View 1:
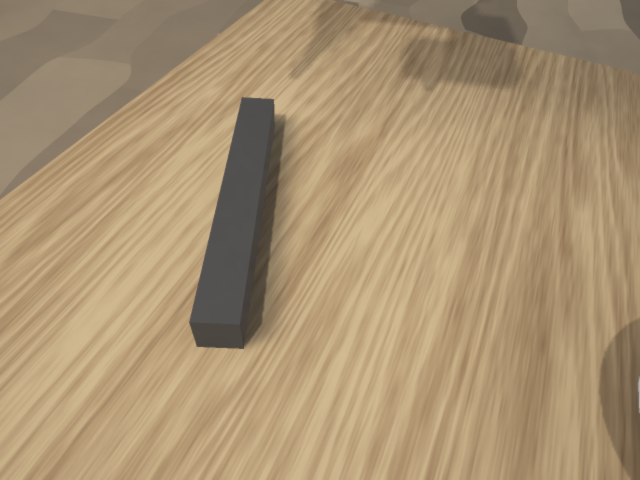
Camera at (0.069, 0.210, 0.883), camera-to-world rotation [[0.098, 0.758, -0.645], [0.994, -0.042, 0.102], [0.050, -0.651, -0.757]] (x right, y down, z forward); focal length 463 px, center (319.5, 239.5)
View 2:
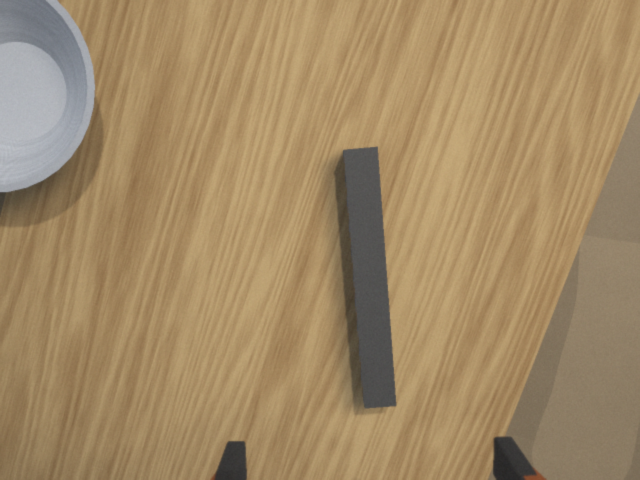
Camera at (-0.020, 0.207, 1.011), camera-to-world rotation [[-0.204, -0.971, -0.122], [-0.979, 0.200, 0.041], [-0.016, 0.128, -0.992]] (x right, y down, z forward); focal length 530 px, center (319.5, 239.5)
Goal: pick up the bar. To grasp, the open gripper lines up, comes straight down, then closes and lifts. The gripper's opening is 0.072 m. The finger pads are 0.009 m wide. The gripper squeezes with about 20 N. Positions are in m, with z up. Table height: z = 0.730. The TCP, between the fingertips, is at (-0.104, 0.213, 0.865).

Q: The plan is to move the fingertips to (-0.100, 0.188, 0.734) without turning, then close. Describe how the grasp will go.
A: It's held firmly, and lifts cleanly.

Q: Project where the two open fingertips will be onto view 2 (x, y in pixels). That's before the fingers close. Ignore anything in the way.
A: (327, 313) and (462, 310)

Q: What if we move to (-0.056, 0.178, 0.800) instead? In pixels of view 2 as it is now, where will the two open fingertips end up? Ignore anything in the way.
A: (329, 246) and (510, 242)

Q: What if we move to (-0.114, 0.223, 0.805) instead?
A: (250, 409) and (426, 405)

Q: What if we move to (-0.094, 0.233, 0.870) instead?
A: (167, 452) and (422, 448)

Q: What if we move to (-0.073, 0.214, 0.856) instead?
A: (222, 353) and (461, 348)
